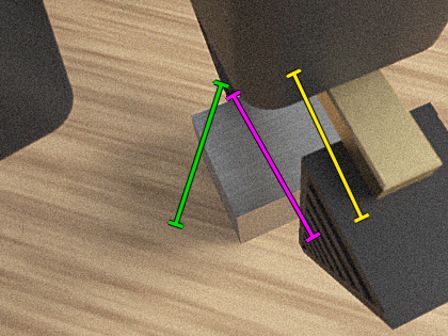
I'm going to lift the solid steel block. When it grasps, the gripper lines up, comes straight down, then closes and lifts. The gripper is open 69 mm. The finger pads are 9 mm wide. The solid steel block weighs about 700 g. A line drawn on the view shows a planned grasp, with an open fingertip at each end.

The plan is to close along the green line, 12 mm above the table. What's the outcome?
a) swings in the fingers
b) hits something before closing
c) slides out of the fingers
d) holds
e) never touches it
c
